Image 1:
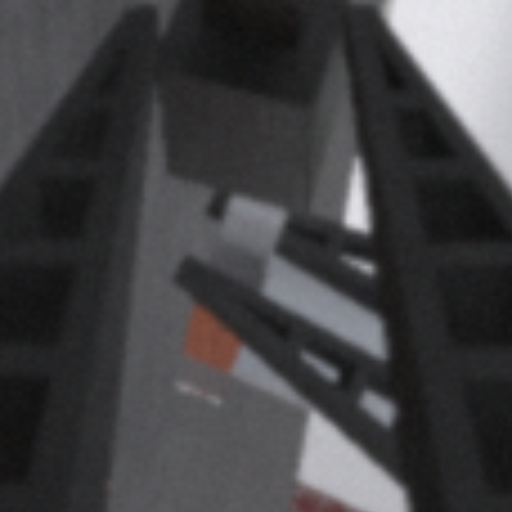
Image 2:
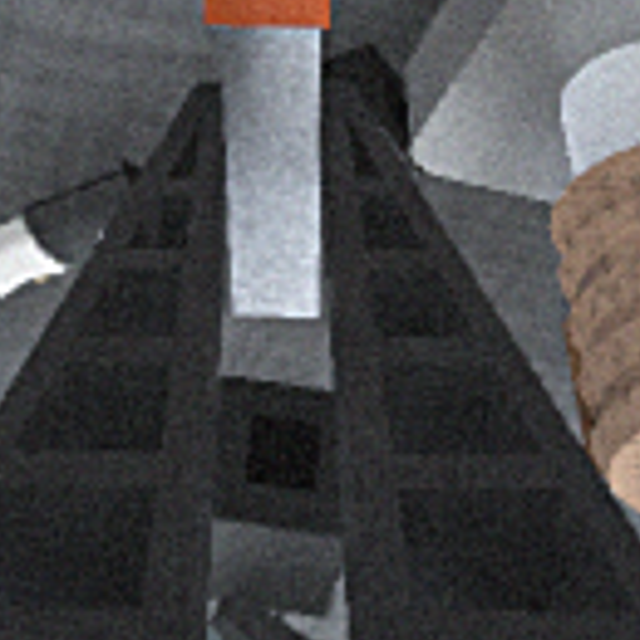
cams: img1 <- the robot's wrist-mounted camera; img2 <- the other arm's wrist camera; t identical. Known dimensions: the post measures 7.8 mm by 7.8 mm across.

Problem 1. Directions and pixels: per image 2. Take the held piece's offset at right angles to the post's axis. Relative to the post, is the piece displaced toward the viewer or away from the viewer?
Away from the viewer

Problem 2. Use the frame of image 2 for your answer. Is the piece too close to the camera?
No.

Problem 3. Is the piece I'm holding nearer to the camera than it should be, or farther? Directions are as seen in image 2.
It's farther than it should be.

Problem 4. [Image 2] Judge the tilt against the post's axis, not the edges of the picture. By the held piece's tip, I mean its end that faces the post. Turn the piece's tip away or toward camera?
away

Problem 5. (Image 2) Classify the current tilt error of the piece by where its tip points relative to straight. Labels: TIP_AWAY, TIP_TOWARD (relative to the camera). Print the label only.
TIP_TOWARD

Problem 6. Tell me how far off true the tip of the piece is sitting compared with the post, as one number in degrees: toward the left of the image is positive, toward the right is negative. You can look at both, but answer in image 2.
-5°

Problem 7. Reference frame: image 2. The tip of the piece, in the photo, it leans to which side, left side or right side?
right

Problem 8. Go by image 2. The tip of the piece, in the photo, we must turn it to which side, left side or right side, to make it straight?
left
